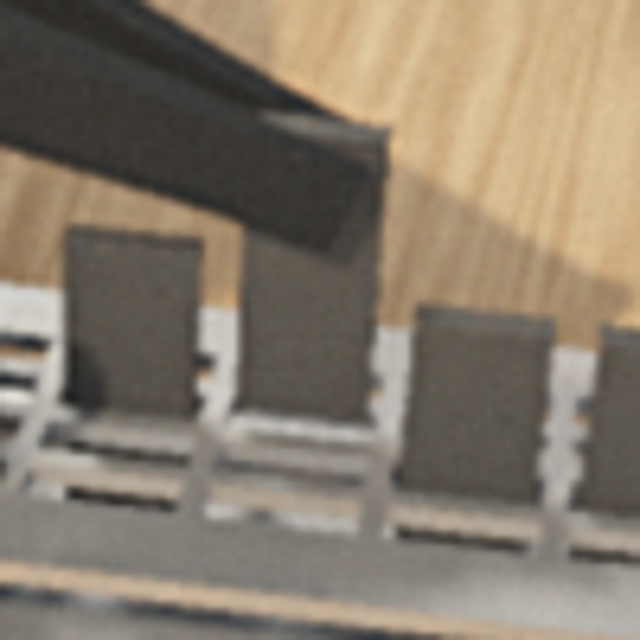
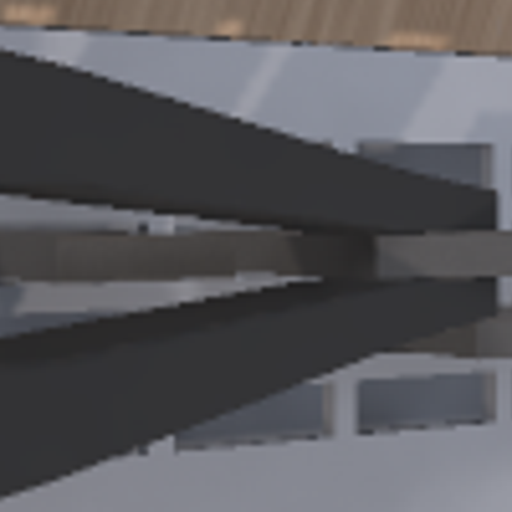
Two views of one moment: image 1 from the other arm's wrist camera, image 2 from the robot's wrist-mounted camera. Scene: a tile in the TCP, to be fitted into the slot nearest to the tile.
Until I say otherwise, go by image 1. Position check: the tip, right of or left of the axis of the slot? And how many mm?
0 mm
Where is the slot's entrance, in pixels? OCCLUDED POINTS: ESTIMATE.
[301, 420]
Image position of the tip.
[302, 407]
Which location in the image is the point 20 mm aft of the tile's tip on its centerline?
[309, 283]
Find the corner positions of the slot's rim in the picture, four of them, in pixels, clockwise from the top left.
[230, 397], [378, 414], [373, 443], [222, 426]
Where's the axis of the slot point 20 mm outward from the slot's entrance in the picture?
[308, 298]
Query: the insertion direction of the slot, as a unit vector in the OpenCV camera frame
[-0.05, 0.80, 0.59]
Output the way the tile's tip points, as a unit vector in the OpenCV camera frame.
[-0.05, 0.81, 0.59]
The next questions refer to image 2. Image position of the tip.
[265, 249]
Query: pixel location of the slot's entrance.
[256, 249]
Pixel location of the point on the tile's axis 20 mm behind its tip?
[344, 251]
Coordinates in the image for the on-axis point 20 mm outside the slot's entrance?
[334, 252]
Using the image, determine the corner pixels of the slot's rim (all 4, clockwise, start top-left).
[174, 221], [333, 220], [333, 276], [174, 280]
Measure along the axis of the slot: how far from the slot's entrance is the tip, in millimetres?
2 mm
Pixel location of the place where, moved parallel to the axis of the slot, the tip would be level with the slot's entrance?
[257, 249]
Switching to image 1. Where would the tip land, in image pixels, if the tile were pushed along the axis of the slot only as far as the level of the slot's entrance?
[301, 419]
